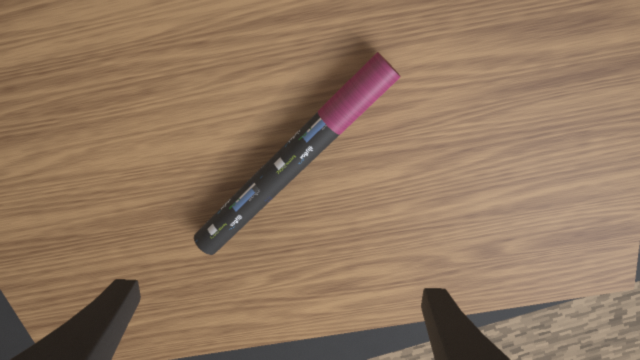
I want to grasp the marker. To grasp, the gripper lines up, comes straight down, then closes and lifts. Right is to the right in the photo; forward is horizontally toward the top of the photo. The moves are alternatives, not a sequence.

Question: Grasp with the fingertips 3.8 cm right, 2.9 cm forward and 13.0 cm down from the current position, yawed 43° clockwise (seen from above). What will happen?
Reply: It's held firmly, and lifts cleanly.

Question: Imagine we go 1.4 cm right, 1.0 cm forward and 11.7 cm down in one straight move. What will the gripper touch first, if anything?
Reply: Nothing

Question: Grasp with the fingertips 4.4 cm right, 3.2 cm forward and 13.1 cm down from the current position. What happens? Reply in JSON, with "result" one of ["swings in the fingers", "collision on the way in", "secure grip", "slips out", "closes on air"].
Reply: {"result": "slips out"}
